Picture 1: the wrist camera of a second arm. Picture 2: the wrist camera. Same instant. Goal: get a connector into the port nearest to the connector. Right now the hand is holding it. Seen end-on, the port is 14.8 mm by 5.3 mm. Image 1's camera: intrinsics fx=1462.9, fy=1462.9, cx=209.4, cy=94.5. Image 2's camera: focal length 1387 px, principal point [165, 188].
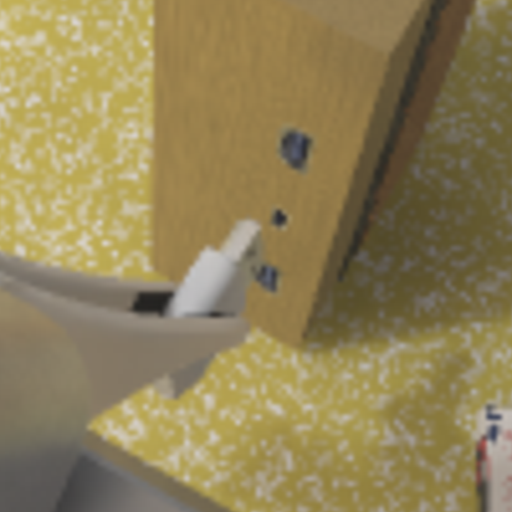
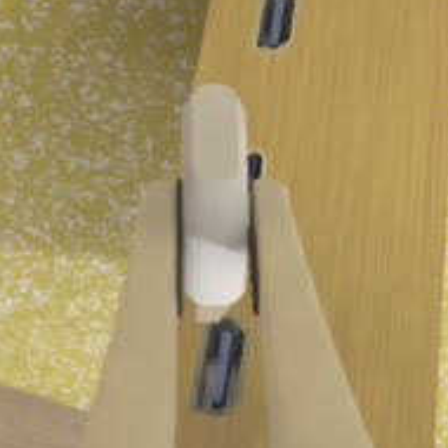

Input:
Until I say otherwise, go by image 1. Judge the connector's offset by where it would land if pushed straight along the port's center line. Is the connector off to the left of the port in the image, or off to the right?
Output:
It's off to the right.
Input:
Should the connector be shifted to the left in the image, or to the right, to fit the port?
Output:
It should be shifted to the left.
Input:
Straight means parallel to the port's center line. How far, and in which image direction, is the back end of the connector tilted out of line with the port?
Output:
2° to the left
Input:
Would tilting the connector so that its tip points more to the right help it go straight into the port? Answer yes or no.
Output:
no
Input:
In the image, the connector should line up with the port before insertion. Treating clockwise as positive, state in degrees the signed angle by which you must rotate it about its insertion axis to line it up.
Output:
+9°
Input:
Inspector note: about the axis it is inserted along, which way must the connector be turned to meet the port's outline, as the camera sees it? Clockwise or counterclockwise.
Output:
clockwise
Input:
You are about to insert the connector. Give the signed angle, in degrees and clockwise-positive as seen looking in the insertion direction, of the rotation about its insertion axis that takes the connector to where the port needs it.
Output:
+9°
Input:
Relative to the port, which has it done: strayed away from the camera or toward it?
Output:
away
